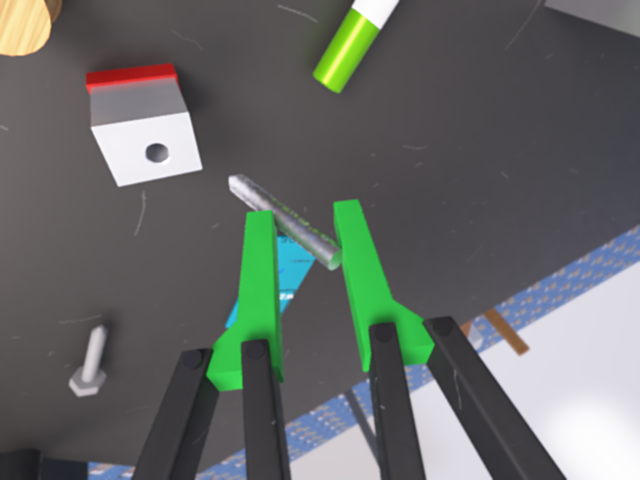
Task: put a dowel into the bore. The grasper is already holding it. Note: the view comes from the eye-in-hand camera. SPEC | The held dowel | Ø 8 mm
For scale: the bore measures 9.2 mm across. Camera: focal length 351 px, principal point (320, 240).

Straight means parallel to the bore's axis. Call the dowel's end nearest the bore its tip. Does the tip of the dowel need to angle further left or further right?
Further right
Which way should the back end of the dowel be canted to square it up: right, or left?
It should be canted left.
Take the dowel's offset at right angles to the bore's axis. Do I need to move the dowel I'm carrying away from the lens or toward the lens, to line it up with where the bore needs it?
I need to move it toward the lens.
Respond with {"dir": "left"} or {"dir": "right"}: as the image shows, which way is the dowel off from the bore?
{"dir": "right"}
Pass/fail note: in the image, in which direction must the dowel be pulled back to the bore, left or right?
Left
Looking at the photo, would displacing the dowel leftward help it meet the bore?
Yes
